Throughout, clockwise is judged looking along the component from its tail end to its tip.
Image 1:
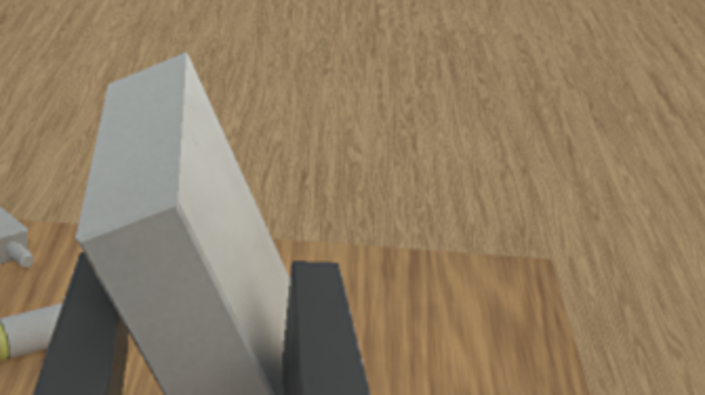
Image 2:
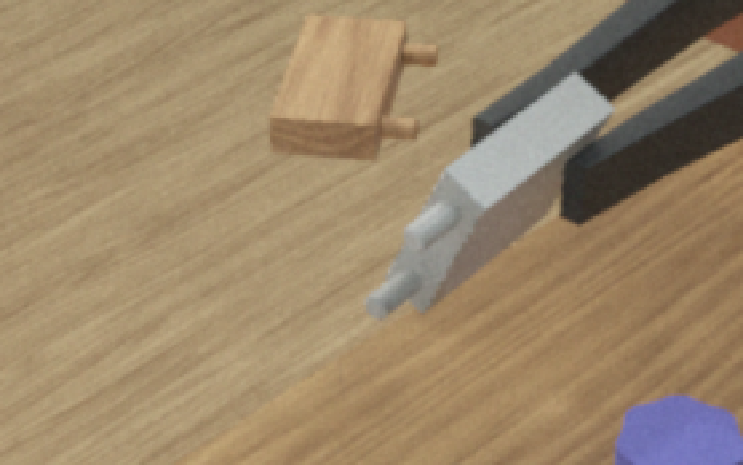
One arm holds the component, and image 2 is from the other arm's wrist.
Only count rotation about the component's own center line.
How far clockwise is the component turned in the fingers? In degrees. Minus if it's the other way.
-25.3

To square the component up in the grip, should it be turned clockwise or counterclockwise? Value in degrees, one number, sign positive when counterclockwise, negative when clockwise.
-25.3

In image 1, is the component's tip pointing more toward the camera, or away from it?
away
